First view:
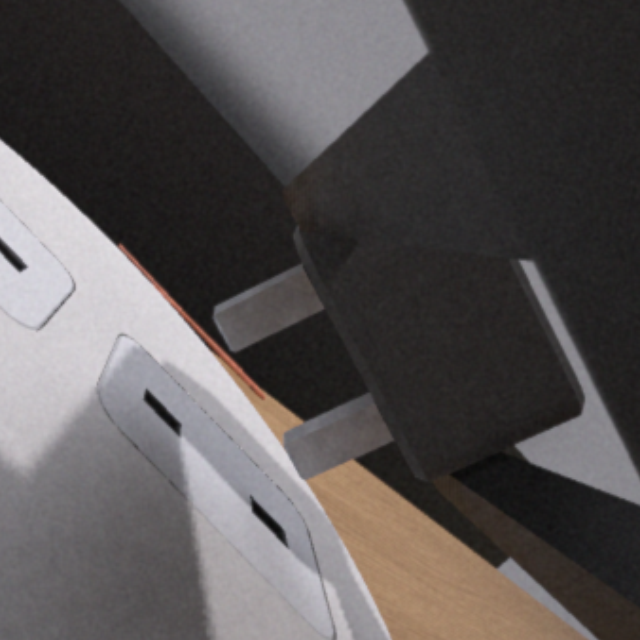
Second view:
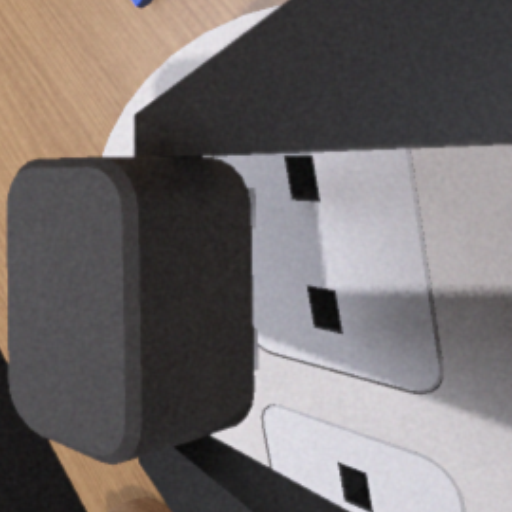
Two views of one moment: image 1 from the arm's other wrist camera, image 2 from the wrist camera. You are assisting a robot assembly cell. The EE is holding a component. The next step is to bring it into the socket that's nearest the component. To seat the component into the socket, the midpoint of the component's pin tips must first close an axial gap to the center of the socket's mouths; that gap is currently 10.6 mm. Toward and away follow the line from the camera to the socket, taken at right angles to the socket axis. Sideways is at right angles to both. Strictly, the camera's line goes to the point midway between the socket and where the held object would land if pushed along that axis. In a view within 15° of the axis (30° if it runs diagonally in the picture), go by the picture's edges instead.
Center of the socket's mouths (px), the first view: (216, 467)
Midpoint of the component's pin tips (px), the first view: (256, 394)
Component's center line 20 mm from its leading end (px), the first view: (380, 335)
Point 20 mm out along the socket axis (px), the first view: (320, 373)
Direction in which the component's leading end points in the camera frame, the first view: [-0.88, 0.46, 0.13]
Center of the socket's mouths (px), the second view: (313, 244)
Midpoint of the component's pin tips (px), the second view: (247, 276)
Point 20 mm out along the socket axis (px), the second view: (228, 287)
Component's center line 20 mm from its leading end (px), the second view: (162, 288)
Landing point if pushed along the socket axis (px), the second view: (290, 255)
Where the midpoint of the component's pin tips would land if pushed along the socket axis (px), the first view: (204, 442)
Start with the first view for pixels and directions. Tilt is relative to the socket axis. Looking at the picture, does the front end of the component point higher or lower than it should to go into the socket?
higher
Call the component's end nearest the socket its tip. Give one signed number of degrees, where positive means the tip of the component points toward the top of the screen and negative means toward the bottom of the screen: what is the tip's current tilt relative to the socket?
16
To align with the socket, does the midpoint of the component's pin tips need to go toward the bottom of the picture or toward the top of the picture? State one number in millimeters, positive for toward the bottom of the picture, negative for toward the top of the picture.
3.7
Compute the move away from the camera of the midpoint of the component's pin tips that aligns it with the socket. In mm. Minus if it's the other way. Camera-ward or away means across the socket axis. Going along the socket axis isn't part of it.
-3.7
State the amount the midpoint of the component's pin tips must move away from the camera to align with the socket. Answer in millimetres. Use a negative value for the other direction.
-3.7
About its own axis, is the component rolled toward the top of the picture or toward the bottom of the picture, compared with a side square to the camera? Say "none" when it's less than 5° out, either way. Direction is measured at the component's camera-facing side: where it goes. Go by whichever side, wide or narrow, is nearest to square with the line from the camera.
Down
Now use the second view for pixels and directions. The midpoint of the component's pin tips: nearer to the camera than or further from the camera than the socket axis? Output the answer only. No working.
Further
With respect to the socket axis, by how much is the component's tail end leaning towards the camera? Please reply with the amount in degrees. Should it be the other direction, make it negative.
12
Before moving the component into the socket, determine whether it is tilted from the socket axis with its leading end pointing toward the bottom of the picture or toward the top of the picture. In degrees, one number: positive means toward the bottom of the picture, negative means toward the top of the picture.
11
